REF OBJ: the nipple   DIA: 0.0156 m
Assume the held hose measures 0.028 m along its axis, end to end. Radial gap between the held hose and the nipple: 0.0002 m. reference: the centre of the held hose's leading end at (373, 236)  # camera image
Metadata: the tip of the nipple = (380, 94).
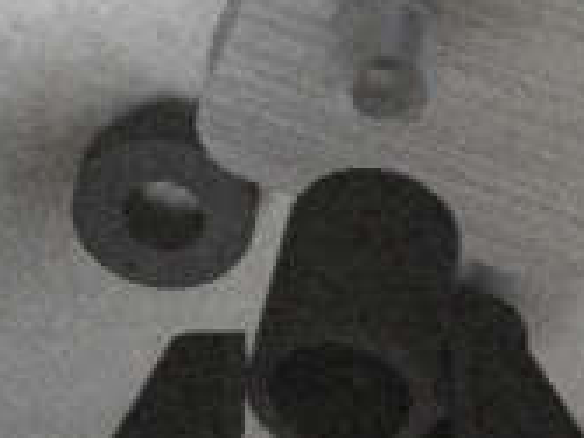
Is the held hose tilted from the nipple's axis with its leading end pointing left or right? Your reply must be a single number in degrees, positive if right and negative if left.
+6.1
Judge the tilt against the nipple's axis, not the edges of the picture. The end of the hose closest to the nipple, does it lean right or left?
It leans right.
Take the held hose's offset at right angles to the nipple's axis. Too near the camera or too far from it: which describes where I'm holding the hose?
Too far from it.
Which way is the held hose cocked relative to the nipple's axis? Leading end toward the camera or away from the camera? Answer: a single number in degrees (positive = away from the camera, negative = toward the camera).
-2.9
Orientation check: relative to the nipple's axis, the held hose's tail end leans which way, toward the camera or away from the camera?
Away
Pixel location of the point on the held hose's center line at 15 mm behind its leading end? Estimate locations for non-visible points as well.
(355, 319)
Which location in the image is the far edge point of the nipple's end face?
(379, 133)
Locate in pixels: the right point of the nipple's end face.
(427, 96)
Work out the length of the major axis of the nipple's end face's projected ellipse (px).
93
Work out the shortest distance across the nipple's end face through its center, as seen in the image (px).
79
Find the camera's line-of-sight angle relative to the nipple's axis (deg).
32.2
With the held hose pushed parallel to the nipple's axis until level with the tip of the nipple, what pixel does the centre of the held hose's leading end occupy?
(378, 119)
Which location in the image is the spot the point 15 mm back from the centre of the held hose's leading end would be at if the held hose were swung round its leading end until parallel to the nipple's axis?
(369, 315)
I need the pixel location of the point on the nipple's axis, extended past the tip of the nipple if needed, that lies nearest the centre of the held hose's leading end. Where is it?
(376, 210)
